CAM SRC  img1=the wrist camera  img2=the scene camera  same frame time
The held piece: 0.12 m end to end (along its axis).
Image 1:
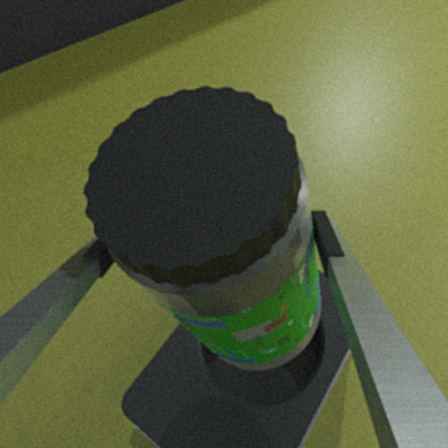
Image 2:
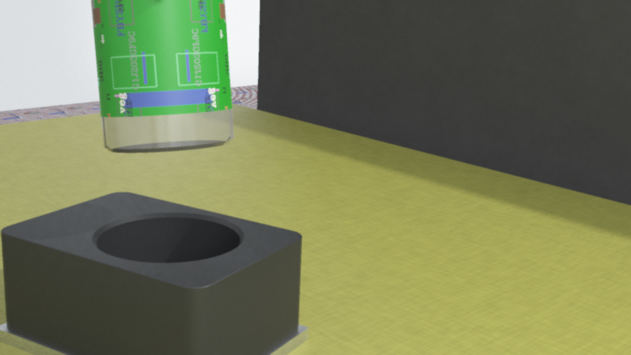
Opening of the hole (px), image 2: (169, 235)
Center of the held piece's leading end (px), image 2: (170, 146)

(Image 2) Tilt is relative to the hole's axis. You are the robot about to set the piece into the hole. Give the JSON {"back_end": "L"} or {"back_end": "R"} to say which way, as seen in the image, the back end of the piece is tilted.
{"back_end": "L"}

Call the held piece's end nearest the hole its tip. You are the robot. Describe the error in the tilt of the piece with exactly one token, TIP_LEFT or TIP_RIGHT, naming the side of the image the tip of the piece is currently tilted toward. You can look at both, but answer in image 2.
TIP_RIGHT
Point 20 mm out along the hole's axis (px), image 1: (261, 321)
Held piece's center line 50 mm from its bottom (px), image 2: (161, 39)
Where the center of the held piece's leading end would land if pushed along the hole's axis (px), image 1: (259, 333)
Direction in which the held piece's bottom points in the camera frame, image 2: [0.05, 0.99, 0.13]
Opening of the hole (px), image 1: (261, 334)

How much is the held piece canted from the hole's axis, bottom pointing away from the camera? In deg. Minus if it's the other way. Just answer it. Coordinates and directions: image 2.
-9

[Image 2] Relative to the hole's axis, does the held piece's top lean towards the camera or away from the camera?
Away
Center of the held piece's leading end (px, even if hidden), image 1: (258, 302)
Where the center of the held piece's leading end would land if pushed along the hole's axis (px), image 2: (170, 234)
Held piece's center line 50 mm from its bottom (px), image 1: (239, 264)

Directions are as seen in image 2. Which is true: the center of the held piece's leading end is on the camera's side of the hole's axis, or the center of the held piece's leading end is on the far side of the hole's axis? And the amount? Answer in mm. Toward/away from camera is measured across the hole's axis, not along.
Far side, 0.9 mm
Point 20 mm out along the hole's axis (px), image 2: (169, 196)

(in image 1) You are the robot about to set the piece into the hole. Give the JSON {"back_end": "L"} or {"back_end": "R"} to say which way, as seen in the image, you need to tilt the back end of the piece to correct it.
{"back_end": "R"}

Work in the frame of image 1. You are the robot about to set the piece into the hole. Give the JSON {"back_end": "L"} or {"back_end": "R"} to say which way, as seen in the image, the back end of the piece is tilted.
{"back_end": "L"}
